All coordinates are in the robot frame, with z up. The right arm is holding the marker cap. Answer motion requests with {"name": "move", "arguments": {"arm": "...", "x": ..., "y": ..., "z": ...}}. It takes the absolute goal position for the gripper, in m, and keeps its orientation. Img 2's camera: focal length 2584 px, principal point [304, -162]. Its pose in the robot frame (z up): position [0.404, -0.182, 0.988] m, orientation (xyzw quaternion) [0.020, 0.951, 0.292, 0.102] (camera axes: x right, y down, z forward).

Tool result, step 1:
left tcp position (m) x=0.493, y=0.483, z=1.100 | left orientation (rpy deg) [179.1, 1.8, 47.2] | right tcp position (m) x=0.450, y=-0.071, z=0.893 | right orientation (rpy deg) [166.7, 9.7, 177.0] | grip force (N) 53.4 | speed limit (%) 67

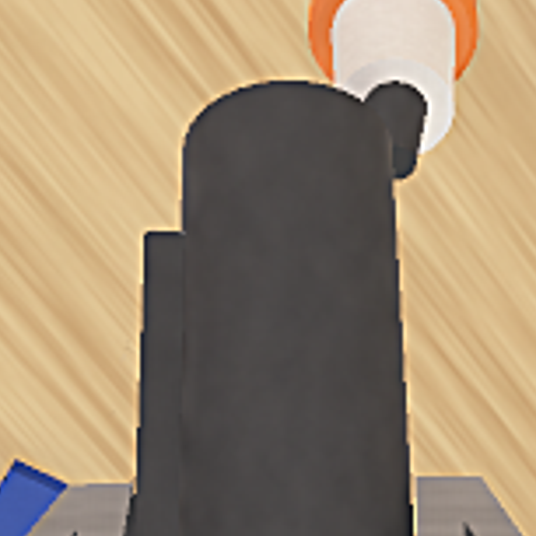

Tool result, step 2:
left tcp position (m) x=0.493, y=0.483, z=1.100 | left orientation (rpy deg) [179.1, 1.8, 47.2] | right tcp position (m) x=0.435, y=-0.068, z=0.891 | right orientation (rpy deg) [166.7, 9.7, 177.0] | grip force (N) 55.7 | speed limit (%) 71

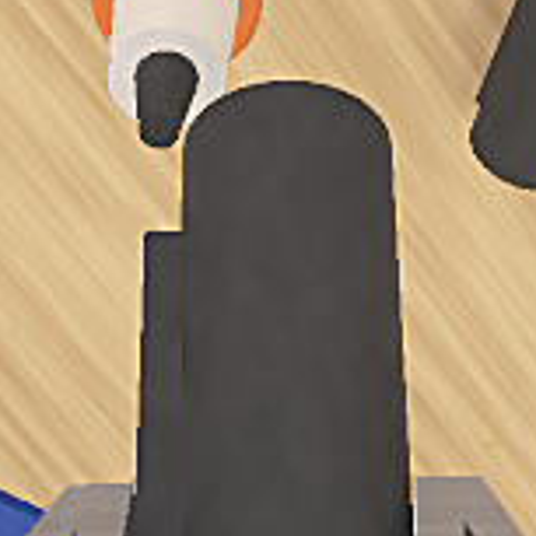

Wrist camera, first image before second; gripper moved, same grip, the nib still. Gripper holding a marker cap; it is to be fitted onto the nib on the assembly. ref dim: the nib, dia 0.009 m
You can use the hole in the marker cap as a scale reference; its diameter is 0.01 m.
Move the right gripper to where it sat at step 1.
{"name": "move", "arguments": {"arm": "right", "x": 0.450, "y": -0.071, "z": 0.893}}
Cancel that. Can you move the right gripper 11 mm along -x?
{"name": "move", "arguments": {"arm": "right", "x": 0.424, "y": -0.068, "z": 0.891}}
